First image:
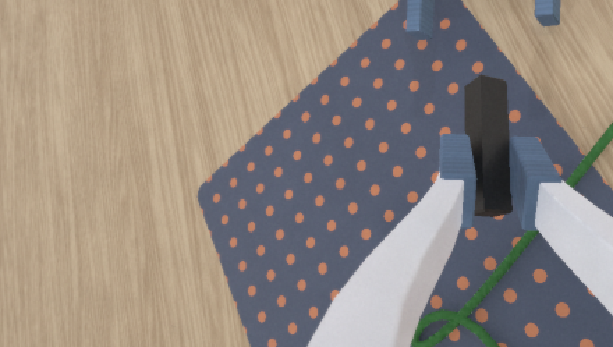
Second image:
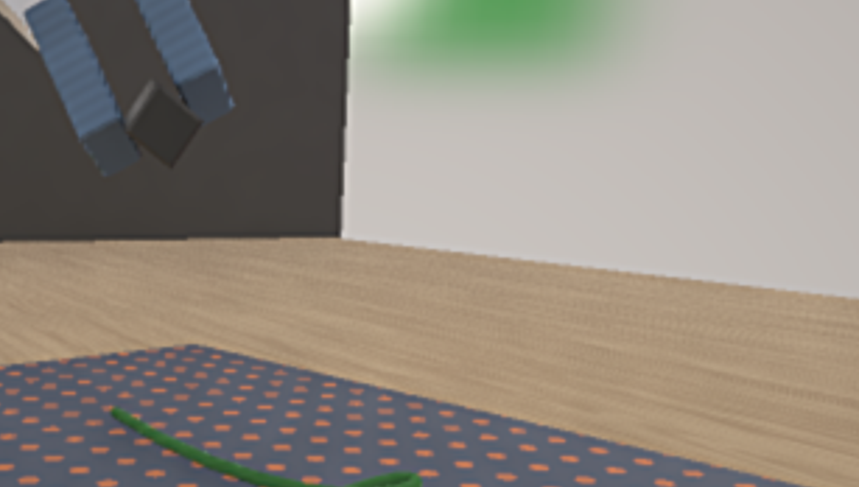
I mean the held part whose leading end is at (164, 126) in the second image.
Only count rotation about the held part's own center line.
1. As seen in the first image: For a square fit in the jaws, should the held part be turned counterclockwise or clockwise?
counterclockwise
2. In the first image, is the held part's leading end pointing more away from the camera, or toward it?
away
